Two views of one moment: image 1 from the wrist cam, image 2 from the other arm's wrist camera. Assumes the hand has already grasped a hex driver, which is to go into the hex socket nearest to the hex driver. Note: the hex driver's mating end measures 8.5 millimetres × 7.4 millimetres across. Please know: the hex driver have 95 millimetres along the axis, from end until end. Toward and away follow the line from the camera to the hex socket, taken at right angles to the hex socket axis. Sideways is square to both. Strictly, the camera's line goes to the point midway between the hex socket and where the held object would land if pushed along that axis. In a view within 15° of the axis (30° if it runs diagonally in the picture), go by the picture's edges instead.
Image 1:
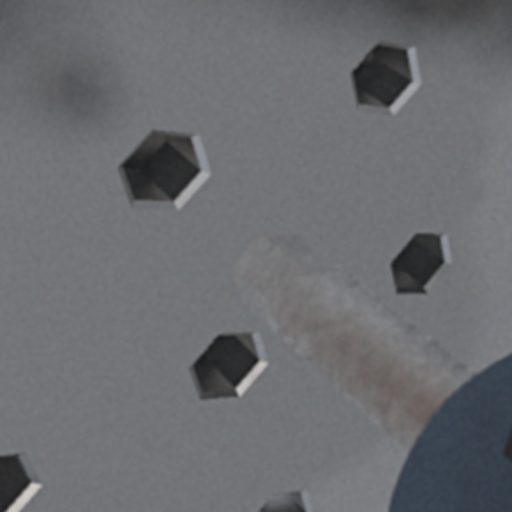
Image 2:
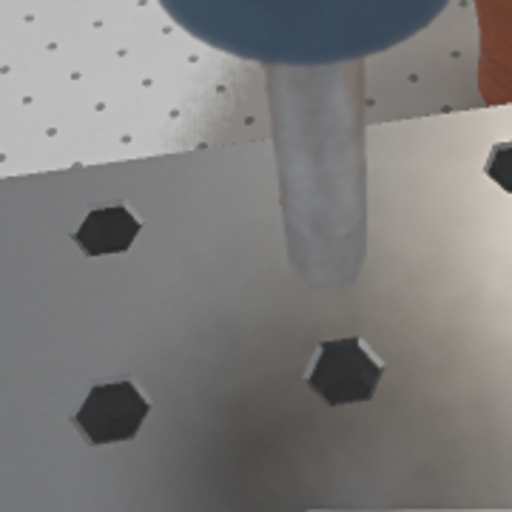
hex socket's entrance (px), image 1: (165, 170)
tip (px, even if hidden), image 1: (268, 266)
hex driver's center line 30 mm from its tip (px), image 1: (438, 408)
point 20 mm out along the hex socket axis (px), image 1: (250, 246)
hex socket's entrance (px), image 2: (344, 371)
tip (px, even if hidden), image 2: (328, 262)
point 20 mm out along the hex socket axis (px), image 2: (332, 285)
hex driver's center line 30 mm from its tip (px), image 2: (314, 59)
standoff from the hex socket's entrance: 24.2 mm
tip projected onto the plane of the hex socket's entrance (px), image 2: (343, 369)
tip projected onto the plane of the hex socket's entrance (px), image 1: (163, 172)
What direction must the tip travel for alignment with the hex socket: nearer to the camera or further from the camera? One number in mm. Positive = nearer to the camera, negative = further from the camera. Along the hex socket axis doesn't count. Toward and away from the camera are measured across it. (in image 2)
0.3
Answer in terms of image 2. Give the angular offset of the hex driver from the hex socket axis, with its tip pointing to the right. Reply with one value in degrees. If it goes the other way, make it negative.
-2
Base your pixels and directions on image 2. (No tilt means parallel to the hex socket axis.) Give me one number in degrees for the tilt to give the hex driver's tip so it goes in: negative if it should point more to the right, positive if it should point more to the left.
-2°
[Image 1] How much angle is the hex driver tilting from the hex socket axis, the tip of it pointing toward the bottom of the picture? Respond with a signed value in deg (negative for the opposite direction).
1
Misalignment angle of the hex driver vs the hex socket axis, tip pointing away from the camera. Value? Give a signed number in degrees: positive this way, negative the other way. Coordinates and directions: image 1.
2
